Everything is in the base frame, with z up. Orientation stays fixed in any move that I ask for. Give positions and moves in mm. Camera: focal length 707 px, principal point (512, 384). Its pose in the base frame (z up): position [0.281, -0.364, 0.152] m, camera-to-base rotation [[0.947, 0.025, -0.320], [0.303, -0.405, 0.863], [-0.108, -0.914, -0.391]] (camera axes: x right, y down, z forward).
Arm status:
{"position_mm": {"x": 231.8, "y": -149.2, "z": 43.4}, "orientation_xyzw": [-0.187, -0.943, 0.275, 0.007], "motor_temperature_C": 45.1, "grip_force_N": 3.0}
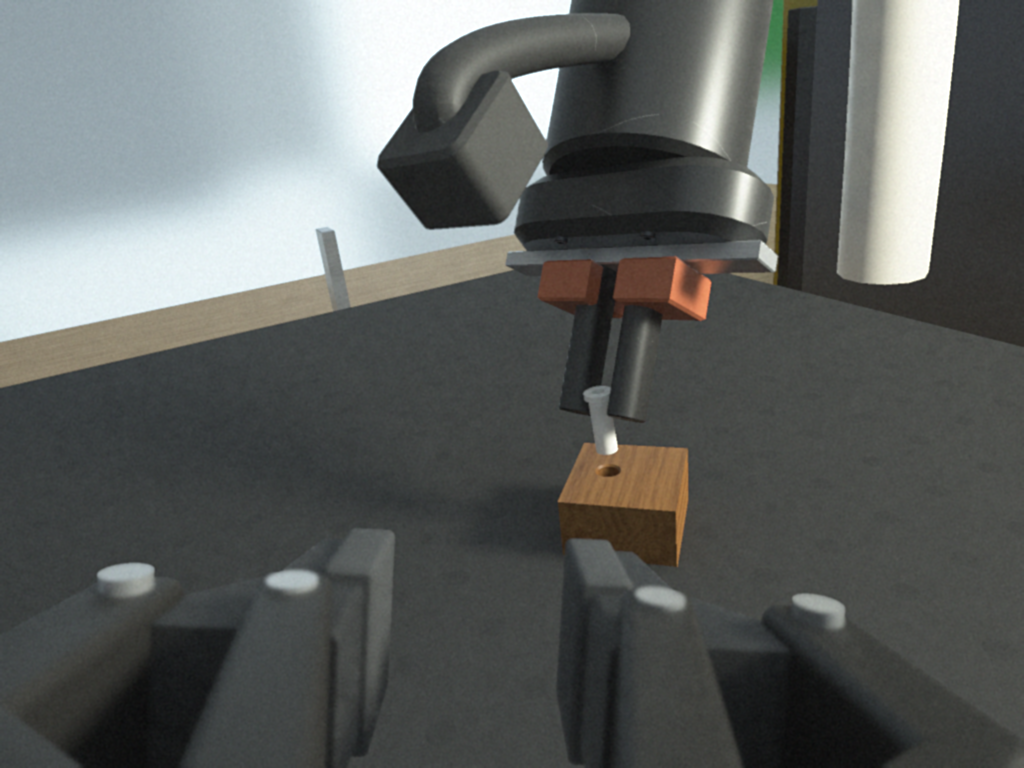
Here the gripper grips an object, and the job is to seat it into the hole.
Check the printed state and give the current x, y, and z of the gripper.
{"x": 231.8, "y": -149.2, "z": 43.4}

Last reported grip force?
3.0 N
